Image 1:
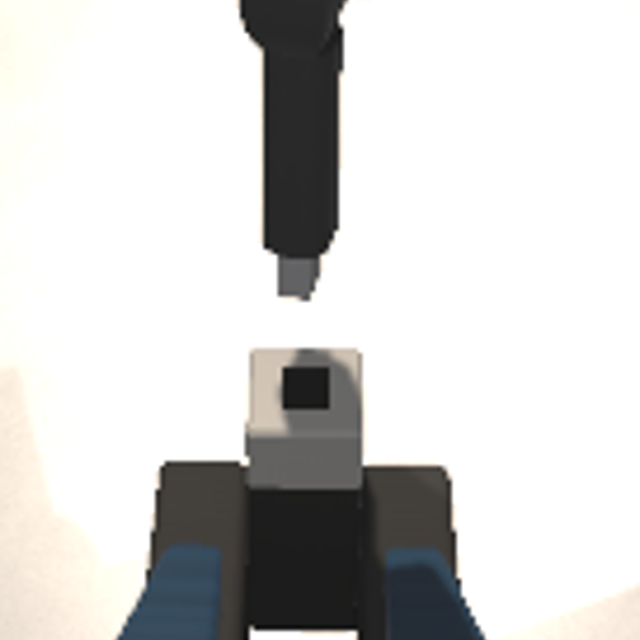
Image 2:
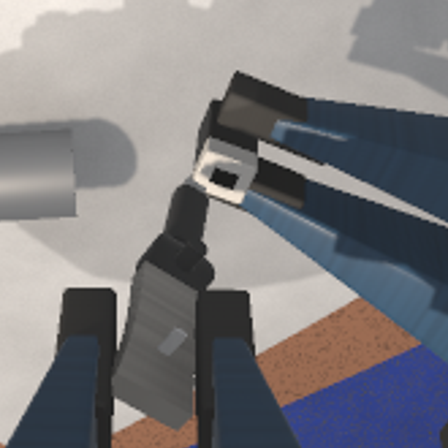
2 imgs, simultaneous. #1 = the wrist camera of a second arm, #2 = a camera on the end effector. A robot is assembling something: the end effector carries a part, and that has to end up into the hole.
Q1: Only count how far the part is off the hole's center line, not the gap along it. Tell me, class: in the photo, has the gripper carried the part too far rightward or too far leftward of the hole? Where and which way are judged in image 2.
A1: It has carried it too far leftward.
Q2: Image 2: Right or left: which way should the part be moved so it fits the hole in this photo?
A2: right
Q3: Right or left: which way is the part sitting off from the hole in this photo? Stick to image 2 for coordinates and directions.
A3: left
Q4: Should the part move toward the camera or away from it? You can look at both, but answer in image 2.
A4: away
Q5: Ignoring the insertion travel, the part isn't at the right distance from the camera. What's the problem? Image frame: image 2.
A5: It's too close to the camera.
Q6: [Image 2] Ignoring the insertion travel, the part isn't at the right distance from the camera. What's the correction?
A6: Move it farther from the camera.
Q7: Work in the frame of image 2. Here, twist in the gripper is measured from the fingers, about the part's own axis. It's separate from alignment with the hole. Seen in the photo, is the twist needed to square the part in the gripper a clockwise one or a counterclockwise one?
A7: It's a counterclockwise twist.
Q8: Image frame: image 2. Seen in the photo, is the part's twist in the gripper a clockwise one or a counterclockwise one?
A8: It's a clockwise twist.
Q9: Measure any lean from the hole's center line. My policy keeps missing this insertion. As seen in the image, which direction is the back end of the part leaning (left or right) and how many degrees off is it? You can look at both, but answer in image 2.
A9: Left, 3 degrees
